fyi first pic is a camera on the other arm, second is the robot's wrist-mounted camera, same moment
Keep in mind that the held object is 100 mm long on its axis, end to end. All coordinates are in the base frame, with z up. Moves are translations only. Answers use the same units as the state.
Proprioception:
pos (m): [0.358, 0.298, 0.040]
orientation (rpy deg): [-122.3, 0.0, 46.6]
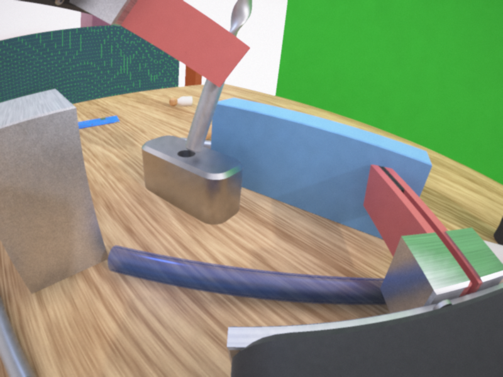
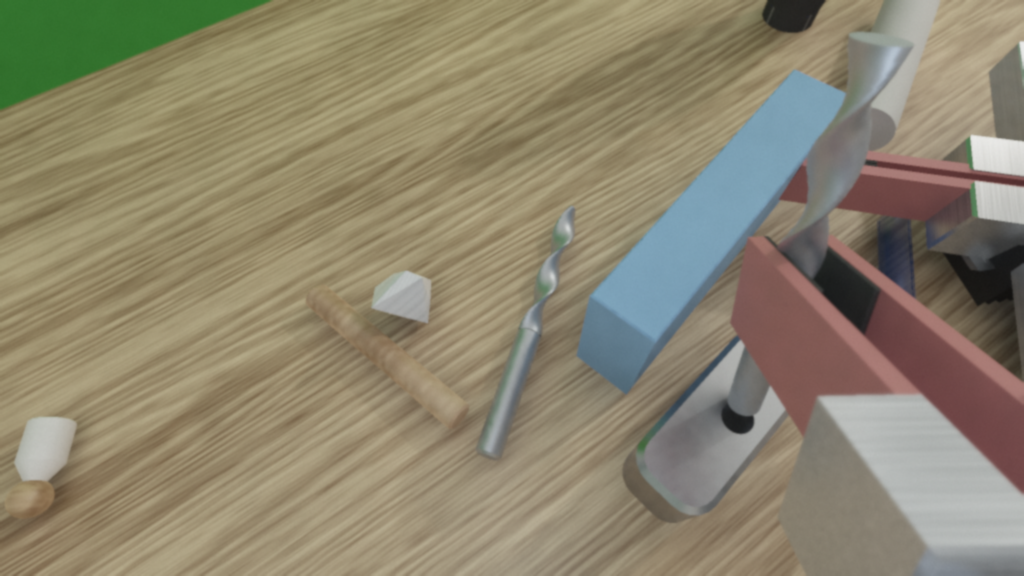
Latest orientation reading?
[-122.3, 0.0, 46.6]

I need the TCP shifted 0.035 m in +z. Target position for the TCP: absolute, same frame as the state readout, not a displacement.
[0.358, 0.298, 0.075]
